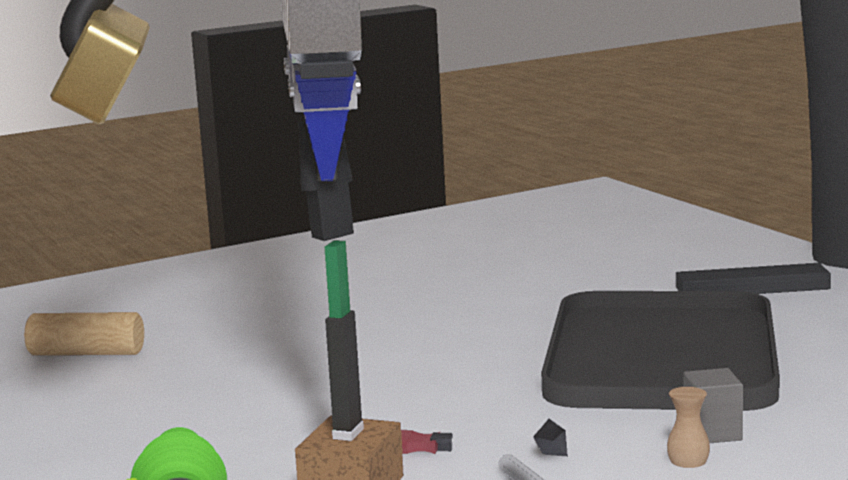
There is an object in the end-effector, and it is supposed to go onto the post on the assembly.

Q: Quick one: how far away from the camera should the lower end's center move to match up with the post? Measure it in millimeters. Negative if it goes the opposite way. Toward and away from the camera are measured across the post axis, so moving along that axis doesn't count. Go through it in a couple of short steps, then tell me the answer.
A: Lower end at [332, 235], post at [335, 243]
Gap along the axis ≈ 2.5 mm
Pushed straight on, it lands at [333, 241]
Its miss has a component of 2.4 px away from the camera
Scale that way ≈ 0.62 px/mm
Offset = 2.4 / 0.62 = 3.9 mm
=> -3.9
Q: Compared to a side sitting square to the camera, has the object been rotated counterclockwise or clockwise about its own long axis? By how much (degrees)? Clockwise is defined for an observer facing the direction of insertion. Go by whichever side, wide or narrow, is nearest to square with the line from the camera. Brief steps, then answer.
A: Across its lower end, its midline runs from [317, 239] to [348, 231]
Square to the camera, that would run from [314, 237] to [350, 233]
So it's rolled about 29° counterclockwise
=> counterclockwise, 29°
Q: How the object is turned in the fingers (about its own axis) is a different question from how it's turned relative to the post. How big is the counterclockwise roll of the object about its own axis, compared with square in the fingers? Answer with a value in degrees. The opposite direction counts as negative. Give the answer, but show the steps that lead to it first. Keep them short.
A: Across its lower end, its midline runs from [317, 239] to [348, 231]
Square in the fingers, that would run from [315, 238] to [350, 233]
So it's rolled about 27° counterclockwise
=> +27
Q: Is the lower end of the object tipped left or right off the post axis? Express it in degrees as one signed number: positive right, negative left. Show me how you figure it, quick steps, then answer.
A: Lower end at [332, 235]
20 mm back along its center line: [327, 191]
If it were straight, that would be at [329, 191]
The difference has a component of 2.2 px left
At about 2.31 px/mm, that's 2.2 / 2.31 = 1.0 mm
Its top leans asin(1.0 / 20) = 3° that way, so its lower end points right
=> +3
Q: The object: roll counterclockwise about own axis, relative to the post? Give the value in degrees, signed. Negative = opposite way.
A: -35
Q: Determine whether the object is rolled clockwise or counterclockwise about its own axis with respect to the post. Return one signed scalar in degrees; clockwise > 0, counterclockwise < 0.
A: +35
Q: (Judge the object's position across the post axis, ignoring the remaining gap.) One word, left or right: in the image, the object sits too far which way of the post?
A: left
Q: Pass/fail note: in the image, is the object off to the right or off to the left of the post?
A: Off to the left
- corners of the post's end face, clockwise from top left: [324, 246], [333, 239], [345, 240], [336, 247]
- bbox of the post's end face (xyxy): [324, 239, 345, 247]
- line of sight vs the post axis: 74°
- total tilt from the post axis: 3°
